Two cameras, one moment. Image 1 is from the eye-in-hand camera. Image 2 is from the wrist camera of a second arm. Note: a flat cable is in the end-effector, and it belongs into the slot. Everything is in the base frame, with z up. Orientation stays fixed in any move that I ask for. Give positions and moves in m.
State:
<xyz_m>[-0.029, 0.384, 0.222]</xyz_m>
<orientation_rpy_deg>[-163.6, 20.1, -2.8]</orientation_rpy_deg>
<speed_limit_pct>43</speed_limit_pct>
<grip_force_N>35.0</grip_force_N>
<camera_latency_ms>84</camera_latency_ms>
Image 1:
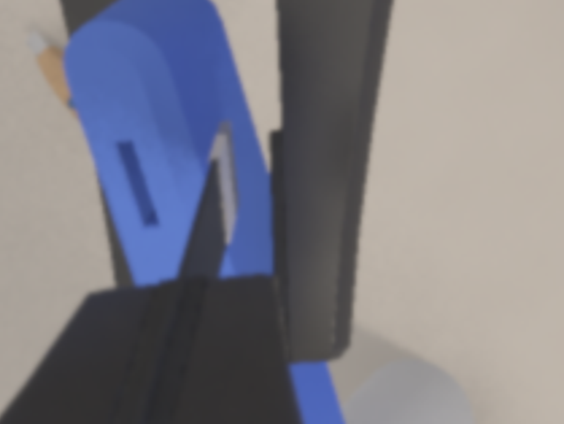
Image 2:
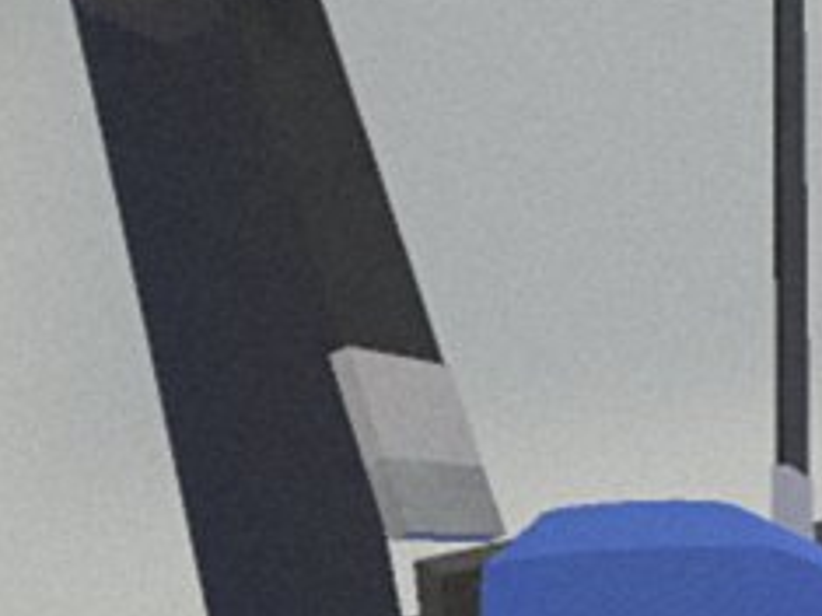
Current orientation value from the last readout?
[-163.6, 20.1, -2.8]
